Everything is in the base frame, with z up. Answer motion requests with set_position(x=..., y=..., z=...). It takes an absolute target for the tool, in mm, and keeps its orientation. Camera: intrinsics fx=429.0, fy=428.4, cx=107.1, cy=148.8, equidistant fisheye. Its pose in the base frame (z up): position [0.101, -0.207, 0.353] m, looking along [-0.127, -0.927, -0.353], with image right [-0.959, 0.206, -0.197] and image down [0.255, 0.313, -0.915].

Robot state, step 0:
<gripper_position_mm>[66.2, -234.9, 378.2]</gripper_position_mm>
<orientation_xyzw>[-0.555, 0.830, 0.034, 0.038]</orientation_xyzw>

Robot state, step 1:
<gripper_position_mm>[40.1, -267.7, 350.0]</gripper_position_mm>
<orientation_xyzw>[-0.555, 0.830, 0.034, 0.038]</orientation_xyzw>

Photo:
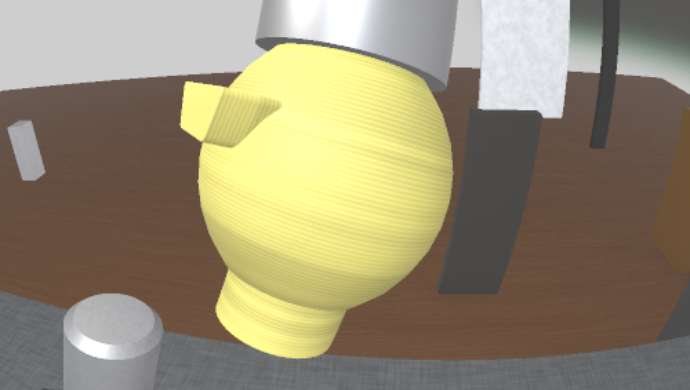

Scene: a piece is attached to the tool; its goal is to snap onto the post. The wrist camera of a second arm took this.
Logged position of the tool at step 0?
[66.2, -234.9, 378.2]
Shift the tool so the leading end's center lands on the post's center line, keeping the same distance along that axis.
set_position(x=69.1, y=-279.4, z=357.7)
